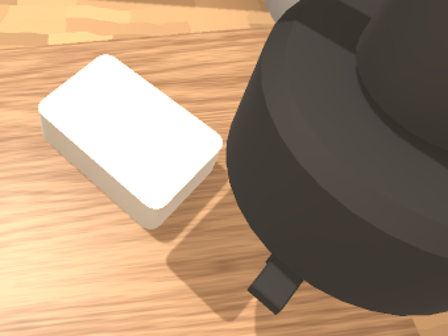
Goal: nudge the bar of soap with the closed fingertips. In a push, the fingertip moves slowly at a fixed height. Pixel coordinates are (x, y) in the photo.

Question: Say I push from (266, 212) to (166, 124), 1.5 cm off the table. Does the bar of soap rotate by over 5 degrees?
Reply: Yes
